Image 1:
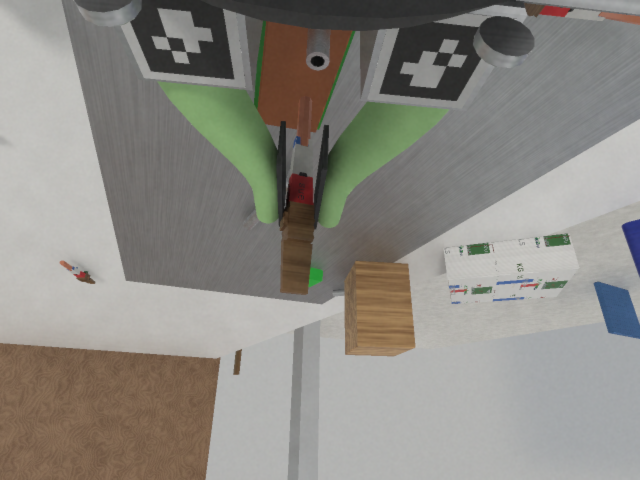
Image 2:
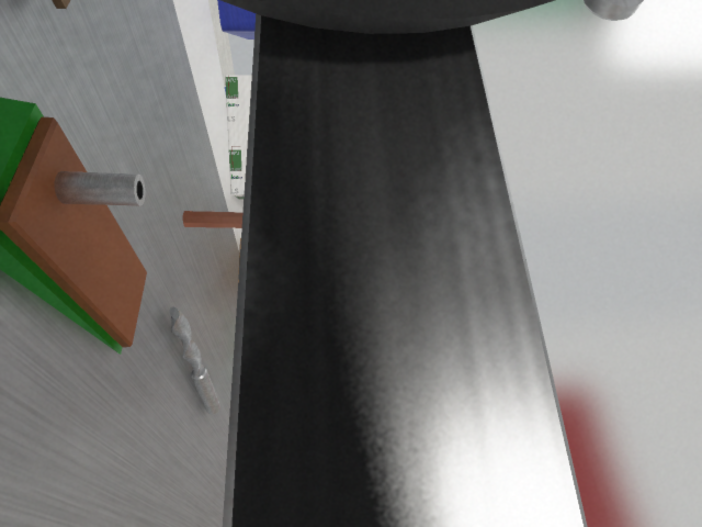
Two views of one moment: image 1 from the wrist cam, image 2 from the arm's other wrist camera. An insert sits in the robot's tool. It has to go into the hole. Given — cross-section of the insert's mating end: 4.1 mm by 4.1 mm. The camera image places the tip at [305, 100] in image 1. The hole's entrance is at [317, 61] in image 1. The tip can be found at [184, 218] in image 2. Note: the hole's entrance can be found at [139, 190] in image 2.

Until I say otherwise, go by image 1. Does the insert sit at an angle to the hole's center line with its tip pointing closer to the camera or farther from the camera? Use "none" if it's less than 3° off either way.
none

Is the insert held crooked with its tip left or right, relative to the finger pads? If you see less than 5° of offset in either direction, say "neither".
neither

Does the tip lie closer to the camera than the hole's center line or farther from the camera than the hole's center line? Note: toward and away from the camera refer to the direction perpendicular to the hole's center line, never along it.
farther

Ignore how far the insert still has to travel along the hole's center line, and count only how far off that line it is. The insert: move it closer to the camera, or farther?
Closer
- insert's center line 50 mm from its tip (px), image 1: [296, 245]
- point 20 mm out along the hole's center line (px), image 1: [315, 114]
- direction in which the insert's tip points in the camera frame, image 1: [0.04, -0.94, 0.33]
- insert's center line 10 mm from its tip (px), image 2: [225, 219]
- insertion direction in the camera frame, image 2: [-0.99, -0.01, -0.16]
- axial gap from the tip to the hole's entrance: 8.5 mm
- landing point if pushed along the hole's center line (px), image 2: [148, 218]
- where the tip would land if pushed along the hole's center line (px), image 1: [306, 79]

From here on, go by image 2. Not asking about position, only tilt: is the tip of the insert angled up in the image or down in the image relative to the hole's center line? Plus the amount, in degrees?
0°

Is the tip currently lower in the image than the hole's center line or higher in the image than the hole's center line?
lower

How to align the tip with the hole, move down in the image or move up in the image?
up
